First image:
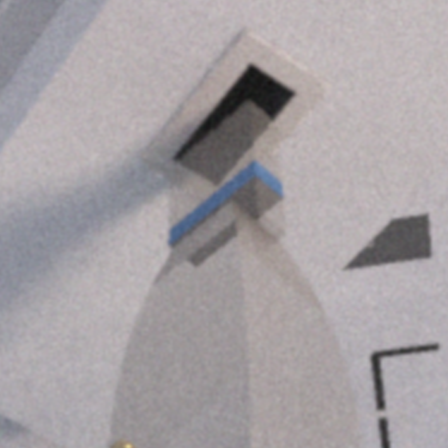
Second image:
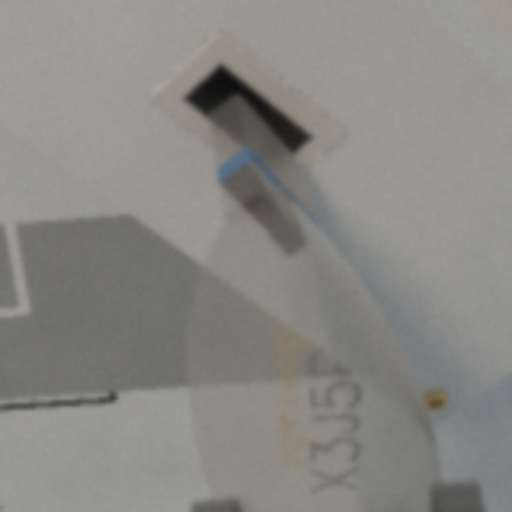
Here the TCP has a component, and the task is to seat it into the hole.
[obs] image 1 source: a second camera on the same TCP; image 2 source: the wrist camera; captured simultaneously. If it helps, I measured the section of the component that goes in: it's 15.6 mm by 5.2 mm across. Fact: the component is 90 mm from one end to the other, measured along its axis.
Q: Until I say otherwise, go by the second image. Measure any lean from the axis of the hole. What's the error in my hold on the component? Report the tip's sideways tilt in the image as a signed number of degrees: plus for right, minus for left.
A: -3°
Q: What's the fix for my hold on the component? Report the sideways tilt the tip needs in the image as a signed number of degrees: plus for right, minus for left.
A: 3°
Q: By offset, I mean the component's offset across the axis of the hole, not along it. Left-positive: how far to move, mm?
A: 1 mm
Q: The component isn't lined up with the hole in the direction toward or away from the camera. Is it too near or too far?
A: Too far
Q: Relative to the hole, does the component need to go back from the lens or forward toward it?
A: Forward toward the lens, 2 mm.
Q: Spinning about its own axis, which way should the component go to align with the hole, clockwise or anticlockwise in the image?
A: It should go anticlockwise.
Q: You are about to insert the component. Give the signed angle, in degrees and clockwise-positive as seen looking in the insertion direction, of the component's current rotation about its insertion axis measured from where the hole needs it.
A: +9°
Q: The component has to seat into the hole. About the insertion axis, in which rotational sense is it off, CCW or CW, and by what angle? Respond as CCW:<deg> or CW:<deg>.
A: CW:9
